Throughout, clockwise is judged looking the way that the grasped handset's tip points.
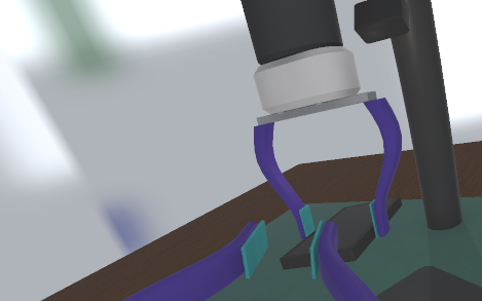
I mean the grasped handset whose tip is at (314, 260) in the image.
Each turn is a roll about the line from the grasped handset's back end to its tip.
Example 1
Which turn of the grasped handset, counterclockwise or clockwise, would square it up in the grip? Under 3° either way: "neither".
Counterclockwise
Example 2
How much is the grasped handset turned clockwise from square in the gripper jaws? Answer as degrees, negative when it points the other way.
5
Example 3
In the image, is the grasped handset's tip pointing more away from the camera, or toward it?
Toward
